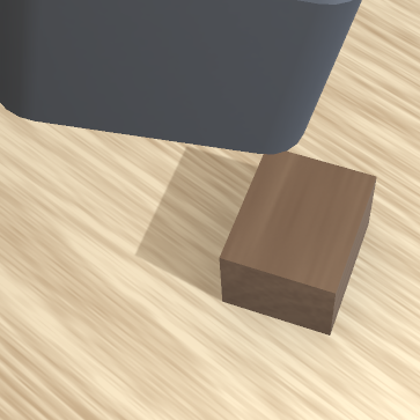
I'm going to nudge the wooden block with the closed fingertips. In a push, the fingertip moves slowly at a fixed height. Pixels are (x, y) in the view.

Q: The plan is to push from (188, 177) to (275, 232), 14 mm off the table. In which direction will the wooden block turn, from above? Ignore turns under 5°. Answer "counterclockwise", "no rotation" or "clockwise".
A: no rotation
